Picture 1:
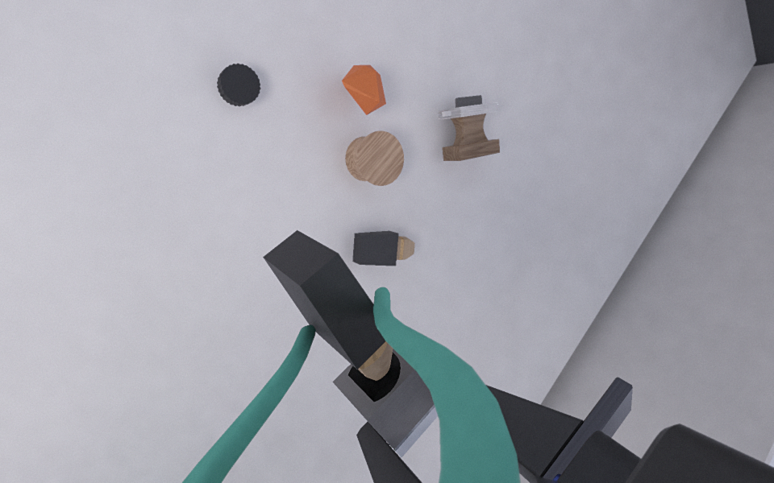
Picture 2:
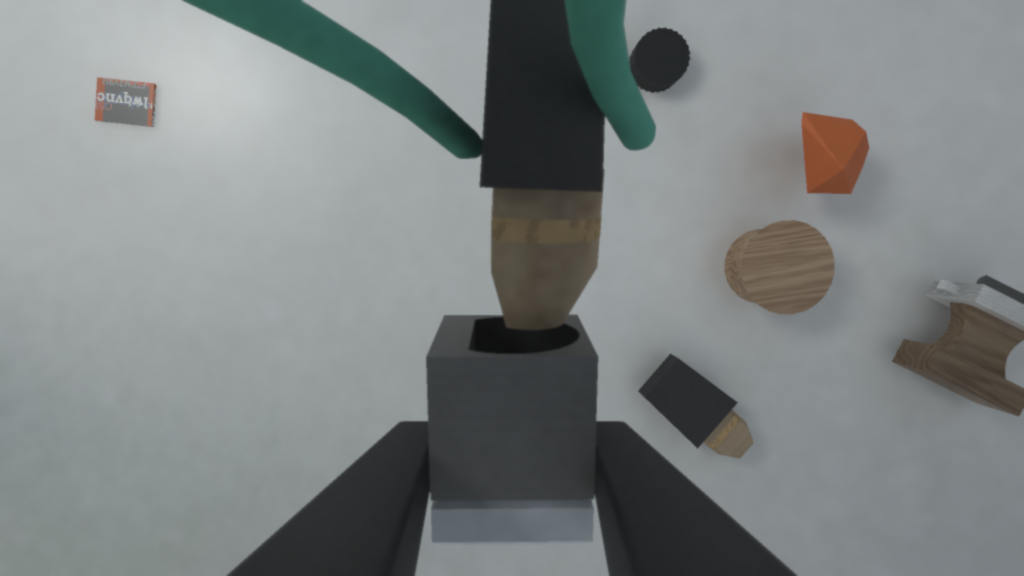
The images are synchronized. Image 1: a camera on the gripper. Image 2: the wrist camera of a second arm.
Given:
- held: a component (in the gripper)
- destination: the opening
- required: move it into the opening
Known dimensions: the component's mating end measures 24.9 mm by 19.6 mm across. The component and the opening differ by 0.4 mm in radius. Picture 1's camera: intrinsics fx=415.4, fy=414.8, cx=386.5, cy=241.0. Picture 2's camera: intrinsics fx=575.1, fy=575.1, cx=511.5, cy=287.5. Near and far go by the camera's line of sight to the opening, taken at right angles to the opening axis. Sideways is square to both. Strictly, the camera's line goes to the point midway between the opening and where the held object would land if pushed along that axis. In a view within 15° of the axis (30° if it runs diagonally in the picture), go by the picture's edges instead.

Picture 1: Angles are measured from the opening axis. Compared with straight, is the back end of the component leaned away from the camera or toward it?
Toward the camera

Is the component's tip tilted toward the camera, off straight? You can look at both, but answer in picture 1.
No.

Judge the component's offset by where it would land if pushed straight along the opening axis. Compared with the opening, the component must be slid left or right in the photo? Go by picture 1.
Left

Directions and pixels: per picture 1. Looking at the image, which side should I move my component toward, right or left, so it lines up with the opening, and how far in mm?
Left, 2.9 mm

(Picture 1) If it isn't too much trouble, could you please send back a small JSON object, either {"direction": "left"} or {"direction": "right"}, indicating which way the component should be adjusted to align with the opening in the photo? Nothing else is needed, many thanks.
{"direction": "left"}

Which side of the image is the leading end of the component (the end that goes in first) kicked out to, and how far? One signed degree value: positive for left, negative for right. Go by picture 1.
2°

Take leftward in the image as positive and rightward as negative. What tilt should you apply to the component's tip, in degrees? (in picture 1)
-2°
